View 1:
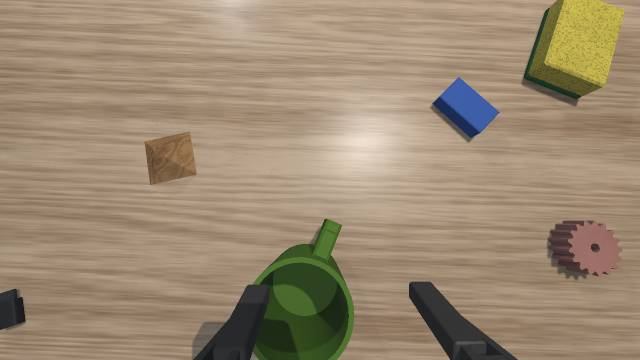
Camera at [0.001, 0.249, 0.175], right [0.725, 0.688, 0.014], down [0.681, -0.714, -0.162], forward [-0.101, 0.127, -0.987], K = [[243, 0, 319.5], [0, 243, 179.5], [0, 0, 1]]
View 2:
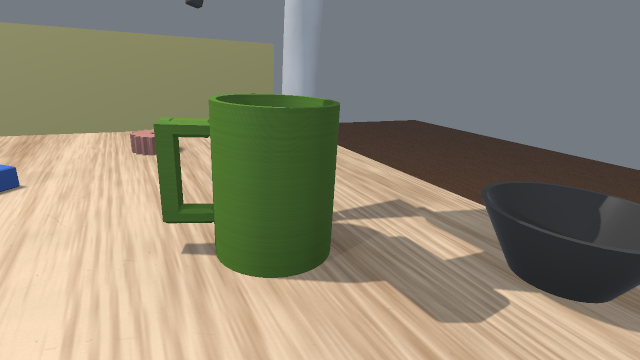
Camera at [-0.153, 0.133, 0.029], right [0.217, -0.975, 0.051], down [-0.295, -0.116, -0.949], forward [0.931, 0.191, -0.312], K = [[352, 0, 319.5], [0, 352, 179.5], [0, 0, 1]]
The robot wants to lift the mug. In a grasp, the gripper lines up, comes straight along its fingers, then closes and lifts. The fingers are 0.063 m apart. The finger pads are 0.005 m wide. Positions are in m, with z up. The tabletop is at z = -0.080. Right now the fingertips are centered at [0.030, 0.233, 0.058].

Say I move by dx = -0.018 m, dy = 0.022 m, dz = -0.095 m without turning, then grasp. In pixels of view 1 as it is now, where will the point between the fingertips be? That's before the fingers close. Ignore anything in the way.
[330, 224]

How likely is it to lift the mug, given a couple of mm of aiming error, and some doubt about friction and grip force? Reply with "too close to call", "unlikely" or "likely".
likely

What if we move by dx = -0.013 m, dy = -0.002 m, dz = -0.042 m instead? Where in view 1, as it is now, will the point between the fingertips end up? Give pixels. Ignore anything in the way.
[314, 259]

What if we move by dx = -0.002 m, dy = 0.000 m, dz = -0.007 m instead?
[334, 283]

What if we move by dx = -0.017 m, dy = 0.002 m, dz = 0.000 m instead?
[315, 261]
